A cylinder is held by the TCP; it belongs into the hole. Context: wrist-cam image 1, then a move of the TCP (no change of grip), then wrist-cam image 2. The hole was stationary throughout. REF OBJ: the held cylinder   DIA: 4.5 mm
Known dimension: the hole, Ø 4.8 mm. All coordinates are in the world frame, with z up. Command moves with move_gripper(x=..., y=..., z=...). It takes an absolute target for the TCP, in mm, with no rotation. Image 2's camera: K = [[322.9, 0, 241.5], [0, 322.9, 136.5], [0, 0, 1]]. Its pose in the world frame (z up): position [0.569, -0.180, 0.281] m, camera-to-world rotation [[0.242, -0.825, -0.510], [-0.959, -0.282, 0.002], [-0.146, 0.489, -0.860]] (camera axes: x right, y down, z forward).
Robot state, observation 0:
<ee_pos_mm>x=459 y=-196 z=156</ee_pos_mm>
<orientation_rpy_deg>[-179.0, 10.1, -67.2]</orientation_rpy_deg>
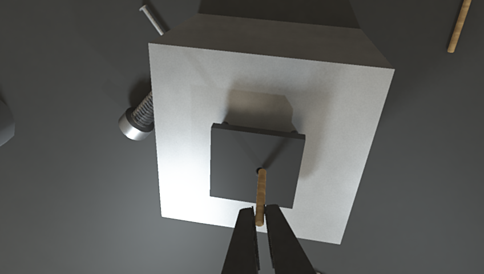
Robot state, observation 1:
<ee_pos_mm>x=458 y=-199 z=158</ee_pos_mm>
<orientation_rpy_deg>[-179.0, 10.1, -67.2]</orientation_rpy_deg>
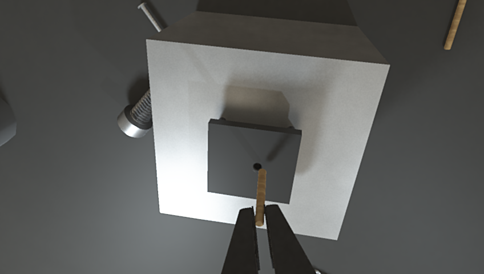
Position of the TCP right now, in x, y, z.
x=458 y=-199 z=158
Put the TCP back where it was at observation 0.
move_gripper(x=459, y=-196, z=156)
